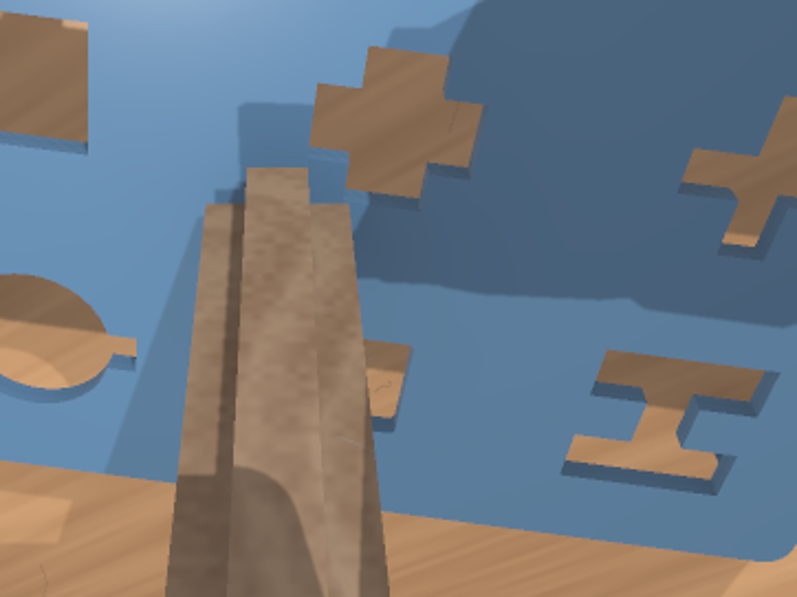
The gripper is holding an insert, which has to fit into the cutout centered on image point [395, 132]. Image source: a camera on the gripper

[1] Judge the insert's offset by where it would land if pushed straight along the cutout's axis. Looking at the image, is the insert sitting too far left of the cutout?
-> Yes
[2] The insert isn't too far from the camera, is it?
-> Yes, it is.
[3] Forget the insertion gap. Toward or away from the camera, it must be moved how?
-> Toward the camera
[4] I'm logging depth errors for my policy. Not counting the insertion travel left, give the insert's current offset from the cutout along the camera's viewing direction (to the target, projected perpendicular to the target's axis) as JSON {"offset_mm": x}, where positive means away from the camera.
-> {"offset_mm": 16}
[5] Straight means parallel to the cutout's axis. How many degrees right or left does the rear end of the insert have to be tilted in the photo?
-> 5° left.
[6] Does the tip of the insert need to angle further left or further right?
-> Further right
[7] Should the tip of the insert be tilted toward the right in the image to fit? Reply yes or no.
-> yes
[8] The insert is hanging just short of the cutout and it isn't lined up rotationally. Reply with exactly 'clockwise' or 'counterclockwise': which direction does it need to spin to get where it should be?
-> clockwise
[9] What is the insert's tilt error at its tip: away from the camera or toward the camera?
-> The tip is off by 4° toward the camera.
